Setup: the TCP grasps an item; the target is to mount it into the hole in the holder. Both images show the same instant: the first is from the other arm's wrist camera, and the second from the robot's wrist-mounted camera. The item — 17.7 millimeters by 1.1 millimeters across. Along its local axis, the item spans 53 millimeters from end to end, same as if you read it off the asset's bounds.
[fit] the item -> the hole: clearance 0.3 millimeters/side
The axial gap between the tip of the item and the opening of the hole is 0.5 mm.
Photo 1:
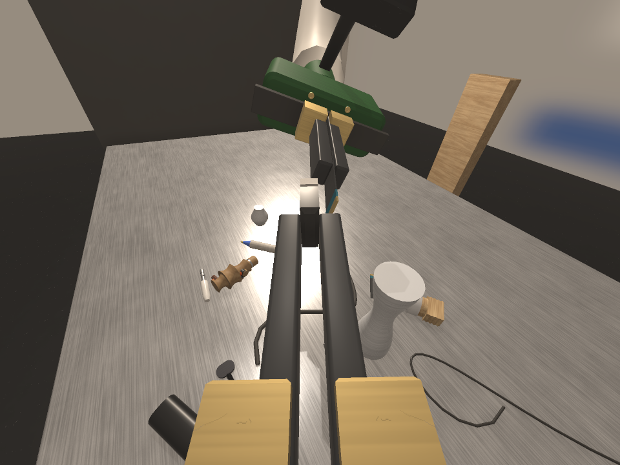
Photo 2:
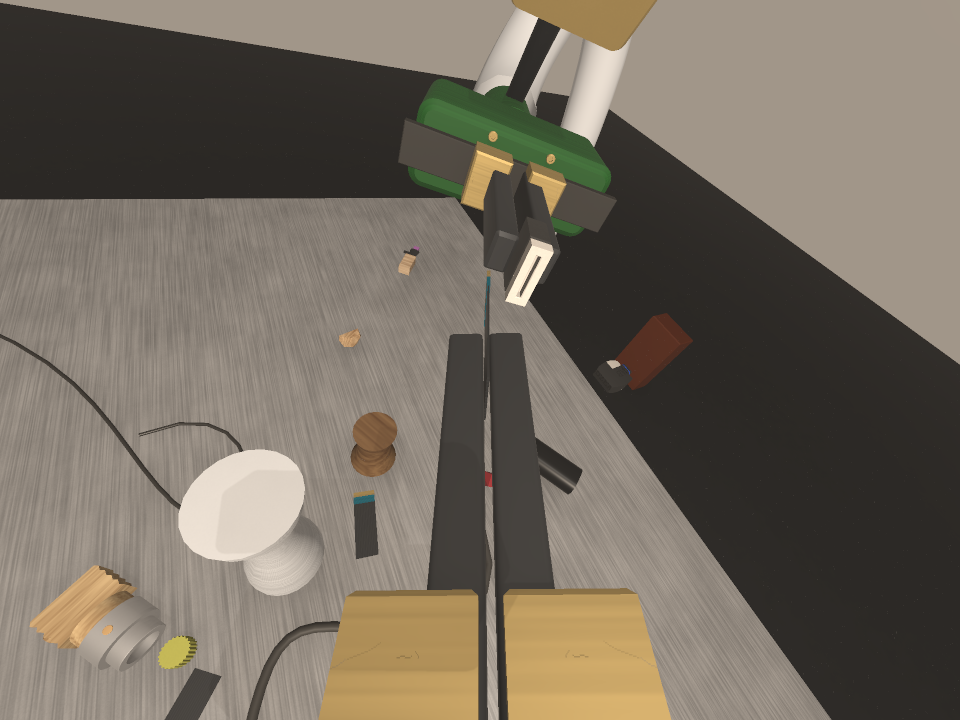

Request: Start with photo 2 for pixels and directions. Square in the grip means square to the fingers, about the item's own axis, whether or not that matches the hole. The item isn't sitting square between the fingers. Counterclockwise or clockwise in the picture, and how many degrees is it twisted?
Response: Clockwise, 4.2°
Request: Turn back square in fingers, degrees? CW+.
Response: -4.2°
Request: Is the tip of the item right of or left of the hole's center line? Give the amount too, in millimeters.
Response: left, 15.5 mm
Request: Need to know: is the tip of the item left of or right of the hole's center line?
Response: left
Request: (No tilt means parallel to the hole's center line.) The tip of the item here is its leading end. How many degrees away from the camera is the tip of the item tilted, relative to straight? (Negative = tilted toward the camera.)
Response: 2.5°
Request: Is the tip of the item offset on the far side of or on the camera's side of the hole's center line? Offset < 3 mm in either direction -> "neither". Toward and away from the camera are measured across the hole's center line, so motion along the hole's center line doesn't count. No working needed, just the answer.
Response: far side
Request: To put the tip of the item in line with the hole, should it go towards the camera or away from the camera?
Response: towards
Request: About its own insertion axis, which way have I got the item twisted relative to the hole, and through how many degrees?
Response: Counterclockwise, through 16.1 degrees.
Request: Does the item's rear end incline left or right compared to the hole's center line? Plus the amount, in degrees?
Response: left, 0.3 deg
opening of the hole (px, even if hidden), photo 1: (309, 199)
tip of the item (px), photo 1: (332, 212)
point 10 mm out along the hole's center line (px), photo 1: (309, 188)
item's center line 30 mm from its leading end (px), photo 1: (329, 181)
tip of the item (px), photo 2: (487, 291)
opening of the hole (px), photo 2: (528, 278)
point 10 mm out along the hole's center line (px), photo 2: (530, 294)
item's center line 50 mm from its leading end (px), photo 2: (486, 391)
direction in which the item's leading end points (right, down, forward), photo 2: [0.02, -0.69, 0.72]
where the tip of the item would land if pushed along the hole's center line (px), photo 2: (487, 290)
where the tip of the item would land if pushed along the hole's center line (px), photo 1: (332, 213)
